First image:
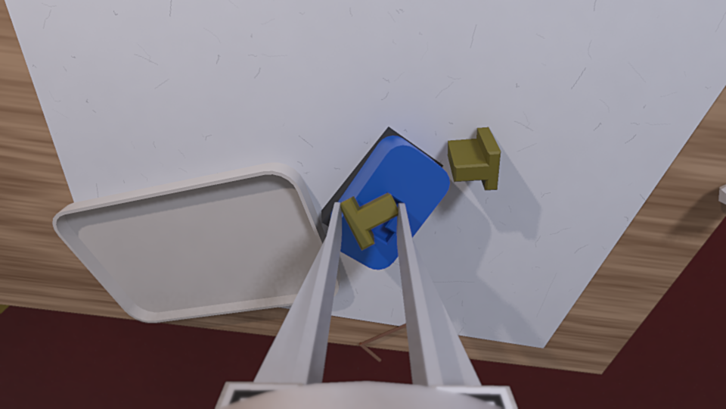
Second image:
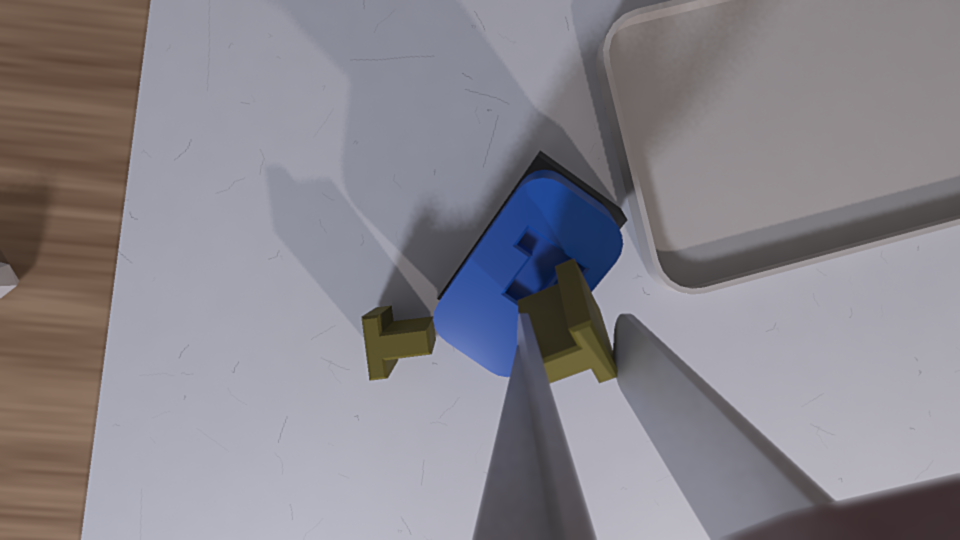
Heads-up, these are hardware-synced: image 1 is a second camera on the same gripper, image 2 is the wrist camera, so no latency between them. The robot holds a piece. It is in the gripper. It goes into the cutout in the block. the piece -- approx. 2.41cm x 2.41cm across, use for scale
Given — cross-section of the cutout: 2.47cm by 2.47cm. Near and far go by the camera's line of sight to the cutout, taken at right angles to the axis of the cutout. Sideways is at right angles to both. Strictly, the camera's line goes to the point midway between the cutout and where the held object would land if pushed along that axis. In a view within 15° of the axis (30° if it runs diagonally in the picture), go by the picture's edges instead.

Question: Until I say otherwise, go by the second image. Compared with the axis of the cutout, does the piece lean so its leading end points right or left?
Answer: left

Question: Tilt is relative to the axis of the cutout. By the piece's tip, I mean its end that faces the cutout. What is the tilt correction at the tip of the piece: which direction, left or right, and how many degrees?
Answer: Right, 6.9°

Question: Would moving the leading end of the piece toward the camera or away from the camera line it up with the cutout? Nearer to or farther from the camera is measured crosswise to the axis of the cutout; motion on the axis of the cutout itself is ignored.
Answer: toward

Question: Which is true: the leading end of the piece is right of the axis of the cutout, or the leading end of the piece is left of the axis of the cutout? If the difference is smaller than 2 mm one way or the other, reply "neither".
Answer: right

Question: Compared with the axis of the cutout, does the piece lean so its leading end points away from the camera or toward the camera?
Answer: toward

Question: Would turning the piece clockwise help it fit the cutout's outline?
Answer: No.
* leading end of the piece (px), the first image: [372, 210]
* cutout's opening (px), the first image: [382, 216]
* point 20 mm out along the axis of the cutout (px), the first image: [388, 230]
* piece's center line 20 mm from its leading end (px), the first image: [372, 213]
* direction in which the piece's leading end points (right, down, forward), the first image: [0.01, -0.05, 1.00]
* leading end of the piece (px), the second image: [554, 296]
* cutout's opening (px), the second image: [536, 275]
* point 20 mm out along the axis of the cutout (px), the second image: [534, 294]
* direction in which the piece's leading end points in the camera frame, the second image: [0.00, -0.55, 0.84]
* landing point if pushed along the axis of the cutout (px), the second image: [554, 291]
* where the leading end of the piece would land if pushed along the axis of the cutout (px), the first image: [371, 207]

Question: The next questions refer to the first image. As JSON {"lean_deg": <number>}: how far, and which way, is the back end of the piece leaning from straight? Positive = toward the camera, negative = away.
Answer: {"lean_deg": 18.0}

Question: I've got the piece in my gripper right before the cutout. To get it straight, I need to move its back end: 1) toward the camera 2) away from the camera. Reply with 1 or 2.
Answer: 2
